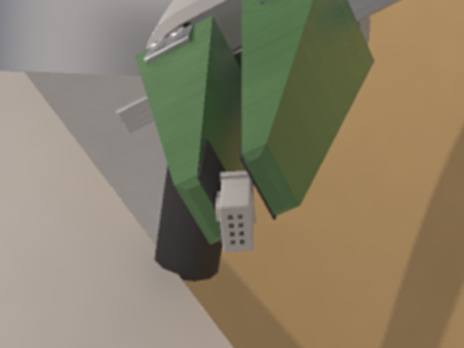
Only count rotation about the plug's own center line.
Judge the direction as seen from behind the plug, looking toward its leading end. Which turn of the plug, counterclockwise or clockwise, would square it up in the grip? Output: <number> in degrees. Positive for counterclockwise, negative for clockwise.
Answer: -23

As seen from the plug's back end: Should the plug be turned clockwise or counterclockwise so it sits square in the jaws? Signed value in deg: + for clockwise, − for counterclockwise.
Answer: 23

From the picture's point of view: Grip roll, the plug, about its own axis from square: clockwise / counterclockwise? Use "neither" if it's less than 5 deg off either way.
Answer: clockwise

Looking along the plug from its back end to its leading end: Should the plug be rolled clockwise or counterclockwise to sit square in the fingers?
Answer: clockwise
